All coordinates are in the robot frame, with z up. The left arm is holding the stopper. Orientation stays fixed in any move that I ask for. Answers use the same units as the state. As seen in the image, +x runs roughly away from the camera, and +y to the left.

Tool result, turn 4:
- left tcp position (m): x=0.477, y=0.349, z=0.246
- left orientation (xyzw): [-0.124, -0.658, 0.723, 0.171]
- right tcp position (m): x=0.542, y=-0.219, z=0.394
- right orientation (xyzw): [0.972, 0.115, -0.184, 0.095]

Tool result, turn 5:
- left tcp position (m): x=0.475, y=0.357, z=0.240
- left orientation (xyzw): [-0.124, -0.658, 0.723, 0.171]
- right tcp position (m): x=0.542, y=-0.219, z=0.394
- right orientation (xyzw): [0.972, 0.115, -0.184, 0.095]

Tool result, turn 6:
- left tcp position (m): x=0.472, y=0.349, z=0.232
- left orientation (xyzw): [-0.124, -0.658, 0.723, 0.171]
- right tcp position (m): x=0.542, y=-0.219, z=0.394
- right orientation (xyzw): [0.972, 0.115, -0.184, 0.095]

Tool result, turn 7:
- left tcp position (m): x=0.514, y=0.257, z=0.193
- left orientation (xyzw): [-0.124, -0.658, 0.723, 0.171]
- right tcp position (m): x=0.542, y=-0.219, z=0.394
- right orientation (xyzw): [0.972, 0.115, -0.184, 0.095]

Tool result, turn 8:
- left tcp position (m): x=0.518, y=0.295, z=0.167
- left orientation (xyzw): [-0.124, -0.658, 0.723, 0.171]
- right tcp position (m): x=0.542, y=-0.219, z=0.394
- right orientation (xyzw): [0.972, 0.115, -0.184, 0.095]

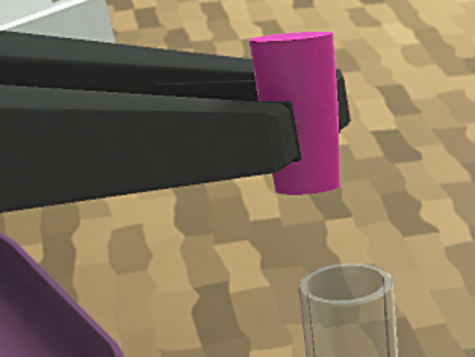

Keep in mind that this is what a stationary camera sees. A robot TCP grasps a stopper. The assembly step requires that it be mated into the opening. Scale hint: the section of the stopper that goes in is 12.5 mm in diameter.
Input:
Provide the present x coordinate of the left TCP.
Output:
0.518

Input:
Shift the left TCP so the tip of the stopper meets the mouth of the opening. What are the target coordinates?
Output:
x=0.514, y=0.290, z=0.152

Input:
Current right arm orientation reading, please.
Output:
[0.972, 0.115, -0.184, 0.095]

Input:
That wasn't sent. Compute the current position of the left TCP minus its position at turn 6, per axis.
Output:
x=0.046, y=-0.054, z=-0.065

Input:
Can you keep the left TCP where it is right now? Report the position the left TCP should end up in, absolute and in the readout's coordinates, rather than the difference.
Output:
x=0.518, y=0.295, z=0.167
